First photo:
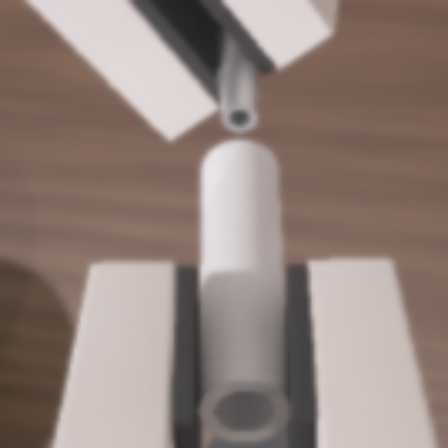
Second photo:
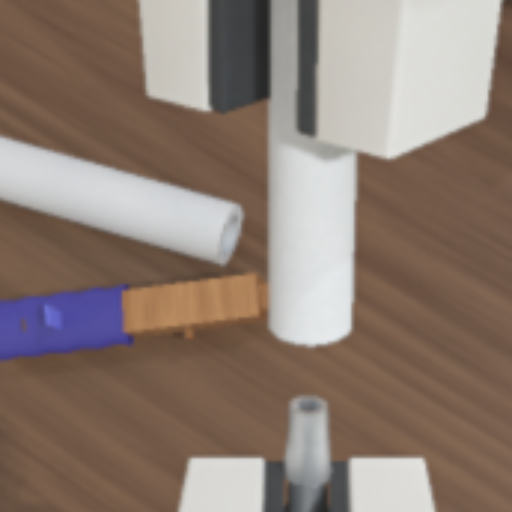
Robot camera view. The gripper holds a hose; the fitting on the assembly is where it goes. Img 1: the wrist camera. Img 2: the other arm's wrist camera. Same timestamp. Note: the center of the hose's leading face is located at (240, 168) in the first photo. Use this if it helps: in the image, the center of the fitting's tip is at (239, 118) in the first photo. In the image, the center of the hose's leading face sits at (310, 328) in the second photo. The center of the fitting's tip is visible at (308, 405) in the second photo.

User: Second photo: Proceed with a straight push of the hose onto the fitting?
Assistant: Yes. It's lined up and straight, so slide it straight on.
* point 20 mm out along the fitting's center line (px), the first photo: (242, 259)
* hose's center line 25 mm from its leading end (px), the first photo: (243, 367)
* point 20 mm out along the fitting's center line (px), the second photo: (312, 192)
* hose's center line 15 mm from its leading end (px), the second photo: (312, 163)
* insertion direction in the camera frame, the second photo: [-0.01, 0.92, 0.38]
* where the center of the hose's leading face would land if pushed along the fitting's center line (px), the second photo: (308, 405)
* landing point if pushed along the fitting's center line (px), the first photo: (239, 118)
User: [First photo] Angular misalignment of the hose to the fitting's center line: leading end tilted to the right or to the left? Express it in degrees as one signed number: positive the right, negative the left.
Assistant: 0
